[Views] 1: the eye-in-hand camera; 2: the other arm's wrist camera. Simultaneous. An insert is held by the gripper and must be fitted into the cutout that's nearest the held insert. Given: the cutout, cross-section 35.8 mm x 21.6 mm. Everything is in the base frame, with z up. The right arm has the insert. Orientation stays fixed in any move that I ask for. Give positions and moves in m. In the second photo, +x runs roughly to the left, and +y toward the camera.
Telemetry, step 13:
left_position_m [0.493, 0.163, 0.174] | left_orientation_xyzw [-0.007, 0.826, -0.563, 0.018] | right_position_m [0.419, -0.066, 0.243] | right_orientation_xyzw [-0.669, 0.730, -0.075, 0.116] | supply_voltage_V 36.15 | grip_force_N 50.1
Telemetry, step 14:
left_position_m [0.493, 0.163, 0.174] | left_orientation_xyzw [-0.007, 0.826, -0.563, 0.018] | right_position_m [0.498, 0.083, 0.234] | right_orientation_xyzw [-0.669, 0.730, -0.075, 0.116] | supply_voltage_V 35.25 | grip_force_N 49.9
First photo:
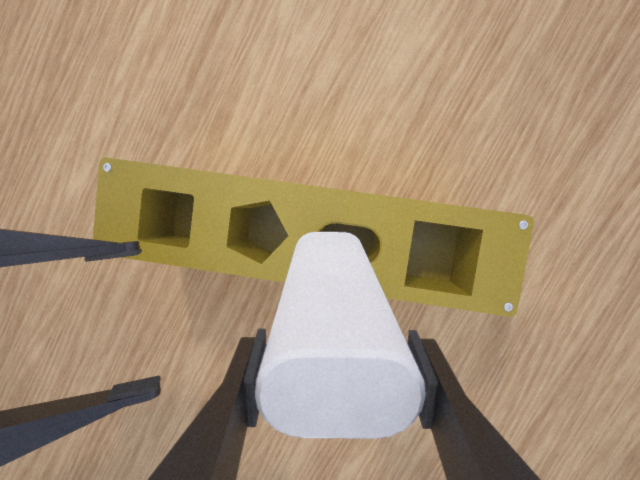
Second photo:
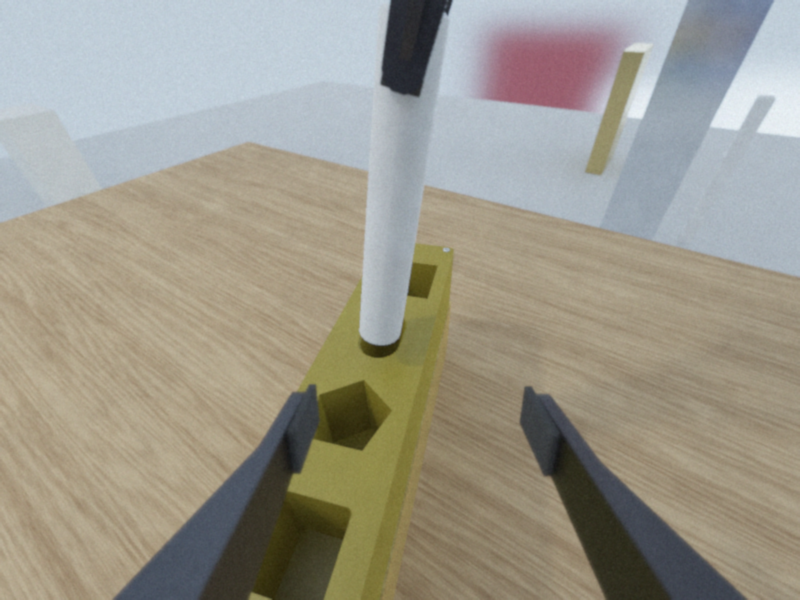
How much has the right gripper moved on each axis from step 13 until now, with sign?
[0.079, 0.149, -0.009]
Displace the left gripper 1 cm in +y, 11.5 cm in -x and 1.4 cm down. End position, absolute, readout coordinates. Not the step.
[0.378, 0.173, 0.160]
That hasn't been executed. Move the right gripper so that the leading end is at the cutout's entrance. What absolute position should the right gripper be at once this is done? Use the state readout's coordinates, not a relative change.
[0.499, 0.073, 0.217]
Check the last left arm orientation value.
[-0.007, 0.826, -0.563, 0.018]
